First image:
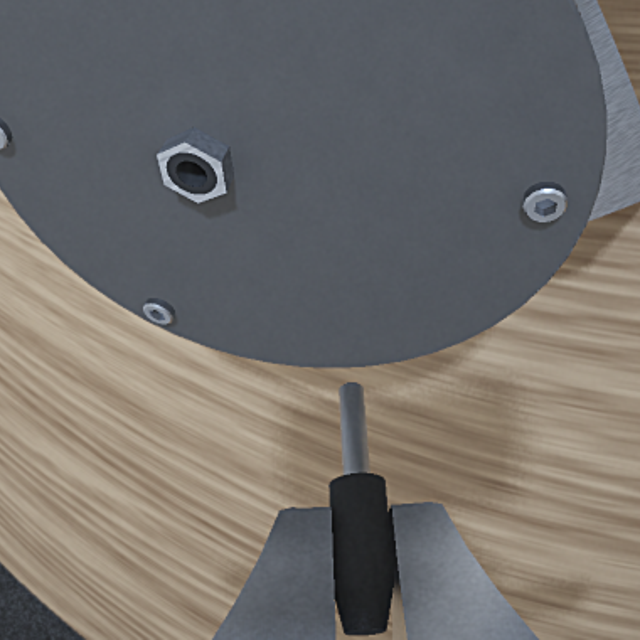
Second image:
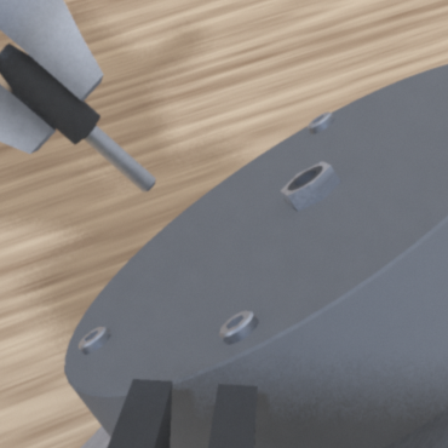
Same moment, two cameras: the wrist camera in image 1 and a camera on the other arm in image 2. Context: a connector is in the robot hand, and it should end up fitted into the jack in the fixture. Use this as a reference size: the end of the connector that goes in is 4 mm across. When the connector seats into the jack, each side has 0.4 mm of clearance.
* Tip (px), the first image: (350, 386)
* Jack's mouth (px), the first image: (191, 173)
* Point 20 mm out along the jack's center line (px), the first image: (132, 278)
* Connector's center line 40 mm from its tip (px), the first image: (364, 623)
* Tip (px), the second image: (151, 186)
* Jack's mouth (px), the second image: (305, 178)
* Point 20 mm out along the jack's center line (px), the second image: (246, 87)
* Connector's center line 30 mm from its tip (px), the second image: (43, 90)
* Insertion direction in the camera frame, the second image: [0.54, 0.80, 0.27]
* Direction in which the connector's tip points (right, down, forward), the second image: [0.70, 0.64, 0.31]
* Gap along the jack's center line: 8 mm
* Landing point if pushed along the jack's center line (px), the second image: (171, 216)
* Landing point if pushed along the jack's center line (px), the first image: (358, 348)
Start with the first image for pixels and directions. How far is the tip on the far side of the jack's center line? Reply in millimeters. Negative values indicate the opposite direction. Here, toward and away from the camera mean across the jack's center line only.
28
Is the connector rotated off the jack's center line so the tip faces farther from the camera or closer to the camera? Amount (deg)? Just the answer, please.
Farther, 6 degrees
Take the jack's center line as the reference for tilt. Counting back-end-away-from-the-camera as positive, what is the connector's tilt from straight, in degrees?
-6 degrees
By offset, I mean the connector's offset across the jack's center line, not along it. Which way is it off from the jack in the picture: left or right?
Right
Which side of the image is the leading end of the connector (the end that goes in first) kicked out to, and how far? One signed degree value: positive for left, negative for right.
12°
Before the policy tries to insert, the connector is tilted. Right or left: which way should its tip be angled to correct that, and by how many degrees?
Right, 12 degrees
